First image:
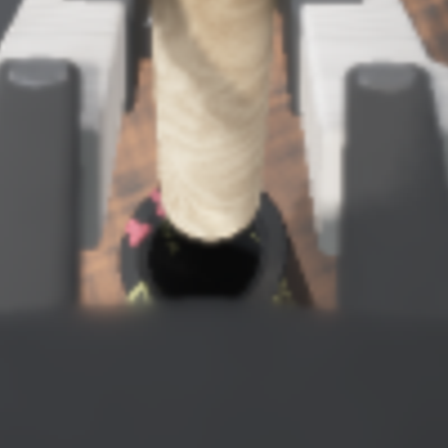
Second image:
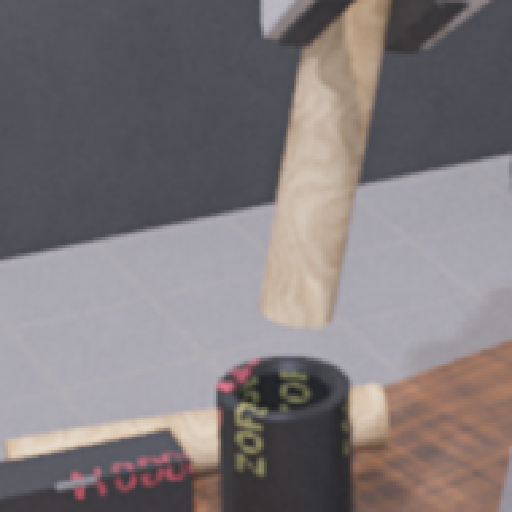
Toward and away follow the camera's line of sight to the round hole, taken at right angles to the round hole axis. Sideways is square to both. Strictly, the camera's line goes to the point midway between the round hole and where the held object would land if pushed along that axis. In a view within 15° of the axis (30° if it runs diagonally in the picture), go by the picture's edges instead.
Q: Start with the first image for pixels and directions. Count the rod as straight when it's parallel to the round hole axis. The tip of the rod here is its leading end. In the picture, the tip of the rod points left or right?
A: left
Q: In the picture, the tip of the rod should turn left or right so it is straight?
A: right
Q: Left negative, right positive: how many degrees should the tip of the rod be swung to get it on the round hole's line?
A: 10°
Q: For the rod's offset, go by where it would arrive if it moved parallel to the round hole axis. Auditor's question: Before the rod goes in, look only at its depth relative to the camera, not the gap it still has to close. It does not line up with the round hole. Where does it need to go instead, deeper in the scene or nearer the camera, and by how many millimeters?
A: Nearer the camera, 1.4 mm
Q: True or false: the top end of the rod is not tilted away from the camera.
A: True
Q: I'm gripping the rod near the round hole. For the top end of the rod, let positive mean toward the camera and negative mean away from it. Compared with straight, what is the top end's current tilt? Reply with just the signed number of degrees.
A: 5
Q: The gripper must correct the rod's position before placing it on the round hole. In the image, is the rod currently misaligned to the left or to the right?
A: To the right
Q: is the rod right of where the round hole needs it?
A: yes
